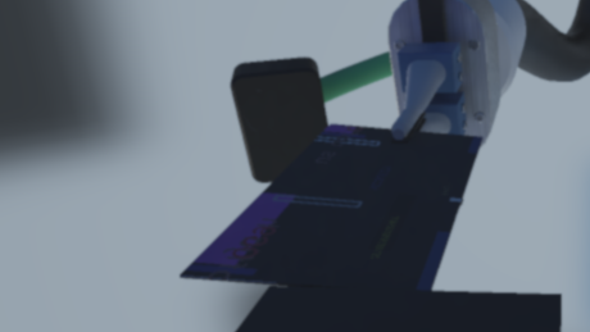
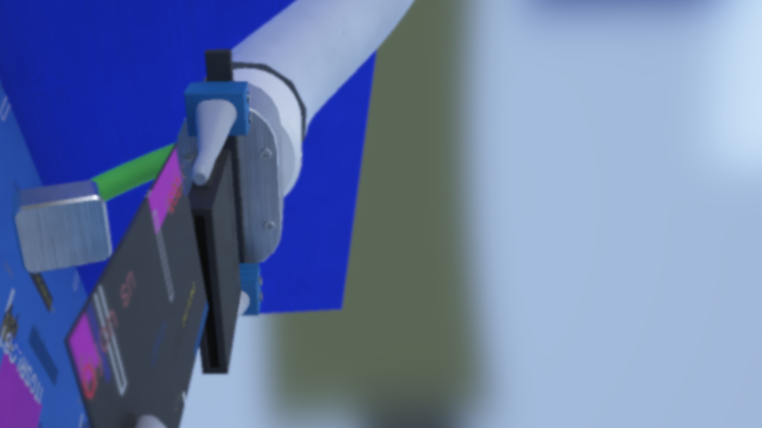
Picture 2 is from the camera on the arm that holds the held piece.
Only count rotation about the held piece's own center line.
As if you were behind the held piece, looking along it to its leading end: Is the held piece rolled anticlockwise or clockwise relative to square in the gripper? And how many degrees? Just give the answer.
6° anticlockwise
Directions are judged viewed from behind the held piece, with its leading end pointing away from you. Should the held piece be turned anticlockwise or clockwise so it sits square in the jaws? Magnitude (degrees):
6° clockwise
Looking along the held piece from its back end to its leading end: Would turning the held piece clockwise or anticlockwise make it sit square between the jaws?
Clockwise
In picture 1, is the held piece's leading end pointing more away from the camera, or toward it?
Toward
